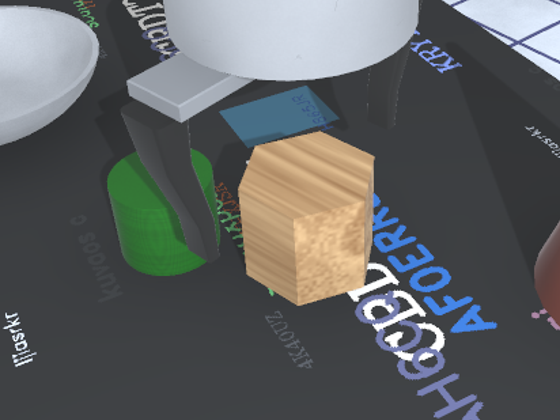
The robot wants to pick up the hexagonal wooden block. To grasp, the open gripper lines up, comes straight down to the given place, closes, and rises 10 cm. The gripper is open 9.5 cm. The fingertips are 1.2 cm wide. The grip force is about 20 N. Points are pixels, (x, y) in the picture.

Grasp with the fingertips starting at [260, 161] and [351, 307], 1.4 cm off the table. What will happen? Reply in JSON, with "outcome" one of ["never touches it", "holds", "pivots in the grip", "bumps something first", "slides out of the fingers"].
{"outcome": "holds"}
